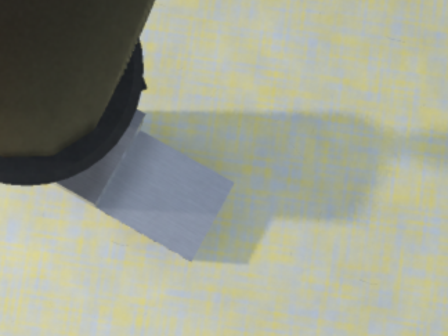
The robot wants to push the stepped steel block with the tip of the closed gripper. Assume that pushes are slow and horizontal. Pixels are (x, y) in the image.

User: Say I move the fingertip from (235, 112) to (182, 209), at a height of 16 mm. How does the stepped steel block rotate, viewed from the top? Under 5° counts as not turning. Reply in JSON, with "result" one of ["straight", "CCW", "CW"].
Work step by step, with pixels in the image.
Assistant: In the image, it goes mostly down.
The center of mass is at (119, 167).
The push's line passes right of the center of mass.
Pushing down, right of the center of mass, turns it clockwise.
Answer: {"result": "CW"}
